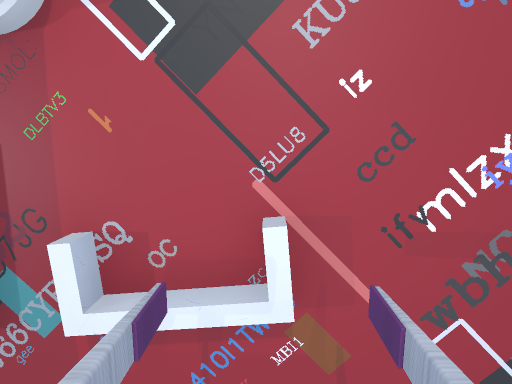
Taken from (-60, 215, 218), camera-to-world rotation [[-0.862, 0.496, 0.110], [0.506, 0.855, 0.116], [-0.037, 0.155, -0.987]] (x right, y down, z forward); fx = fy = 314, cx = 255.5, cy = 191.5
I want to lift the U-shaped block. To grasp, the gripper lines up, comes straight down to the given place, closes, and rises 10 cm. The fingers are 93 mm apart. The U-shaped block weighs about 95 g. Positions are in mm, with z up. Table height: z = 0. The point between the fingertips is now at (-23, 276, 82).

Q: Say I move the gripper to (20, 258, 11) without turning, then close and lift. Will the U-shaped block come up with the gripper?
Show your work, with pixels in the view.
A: Open fingertips: (133, 254) and (266, 256)
Their height above the table: 11 mm
Way in: a finger hits the U-shaped block at (268, 253).
Answer: No.
